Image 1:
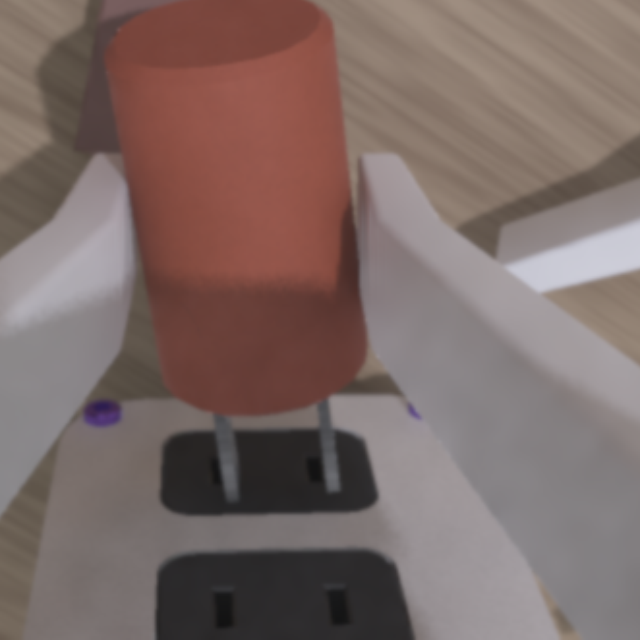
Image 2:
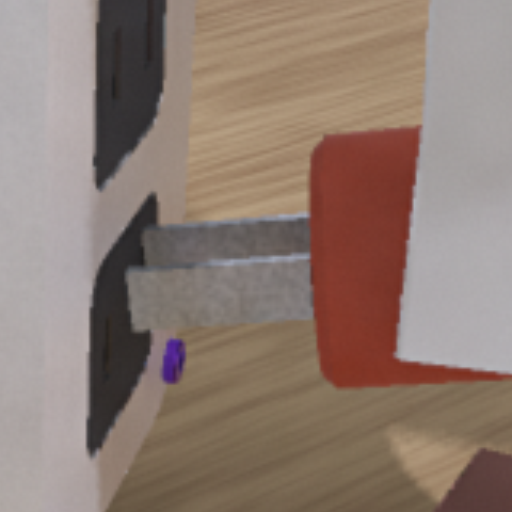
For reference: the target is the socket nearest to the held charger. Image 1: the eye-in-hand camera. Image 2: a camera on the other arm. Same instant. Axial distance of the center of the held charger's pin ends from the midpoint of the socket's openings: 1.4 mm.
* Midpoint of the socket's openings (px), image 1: (266, 468)
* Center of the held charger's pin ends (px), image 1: (283, 482)
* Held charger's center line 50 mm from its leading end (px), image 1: (231, 130)
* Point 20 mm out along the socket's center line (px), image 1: (267, 328)
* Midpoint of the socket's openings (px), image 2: (123, 322)
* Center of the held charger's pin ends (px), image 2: (134, 277)
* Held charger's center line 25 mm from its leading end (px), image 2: (380, 258)
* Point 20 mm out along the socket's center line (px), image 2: (310, 346)
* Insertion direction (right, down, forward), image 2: [-0.93, -0.16, 0.32]
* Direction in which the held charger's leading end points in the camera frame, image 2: [-0.96, 0.04, 0.29]
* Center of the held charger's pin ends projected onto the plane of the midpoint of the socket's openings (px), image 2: (121, 276)
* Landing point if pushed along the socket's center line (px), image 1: (283, 492)

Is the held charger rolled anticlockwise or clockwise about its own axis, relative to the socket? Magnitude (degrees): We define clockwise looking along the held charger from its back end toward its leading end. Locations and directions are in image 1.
Clockwise, 2.3°

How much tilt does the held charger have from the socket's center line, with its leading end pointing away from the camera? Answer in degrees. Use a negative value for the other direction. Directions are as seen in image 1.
9.2

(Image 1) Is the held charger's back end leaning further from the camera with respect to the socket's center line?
No

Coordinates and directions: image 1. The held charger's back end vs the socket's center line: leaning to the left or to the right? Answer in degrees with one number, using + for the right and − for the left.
-7.1

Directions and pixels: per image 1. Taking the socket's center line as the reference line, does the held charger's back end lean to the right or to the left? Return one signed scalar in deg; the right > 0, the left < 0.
-7.1

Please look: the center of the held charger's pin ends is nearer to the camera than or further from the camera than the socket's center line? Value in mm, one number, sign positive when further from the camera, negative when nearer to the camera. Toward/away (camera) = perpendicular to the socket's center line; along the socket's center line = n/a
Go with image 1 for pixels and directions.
-6.1

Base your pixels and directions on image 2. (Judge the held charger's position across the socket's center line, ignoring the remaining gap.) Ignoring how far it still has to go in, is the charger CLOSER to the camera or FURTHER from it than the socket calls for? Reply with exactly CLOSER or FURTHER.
CLOSER

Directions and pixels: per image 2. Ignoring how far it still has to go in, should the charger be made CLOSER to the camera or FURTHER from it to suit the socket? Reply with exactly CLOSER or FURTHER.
FURTHER
